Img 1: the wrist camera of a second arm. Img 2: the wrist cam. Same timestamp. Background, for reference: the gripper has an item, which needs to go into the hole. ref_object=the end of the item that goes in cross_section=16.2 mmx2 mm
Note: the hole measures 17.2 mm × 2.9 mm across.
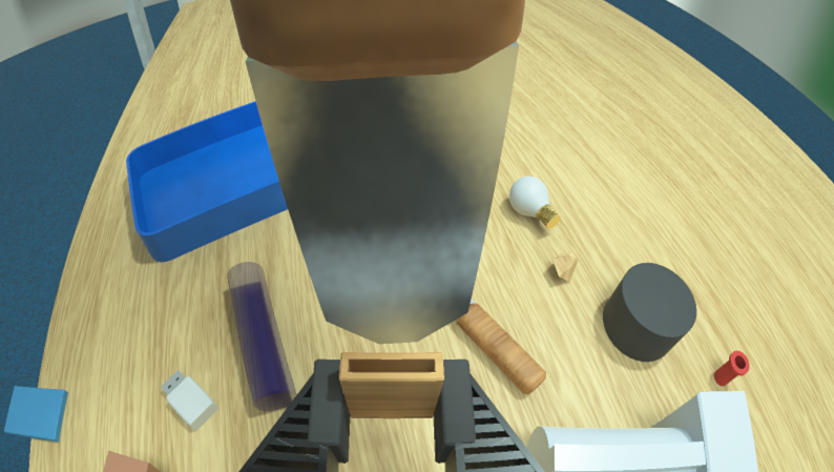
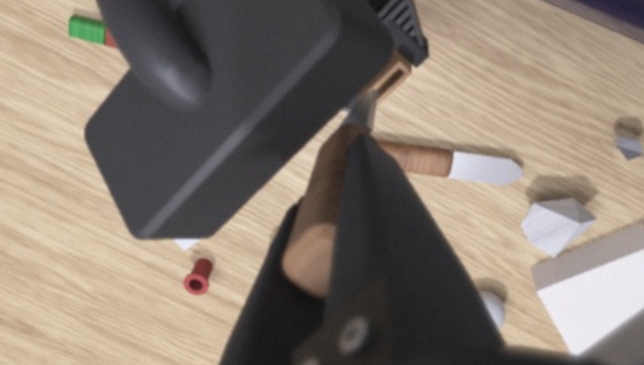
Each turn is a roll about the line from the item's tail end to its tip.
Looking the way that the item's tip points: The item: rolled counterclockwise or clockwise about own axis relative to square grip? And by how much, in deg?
0°
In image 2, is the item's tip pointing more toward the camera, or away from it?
Away
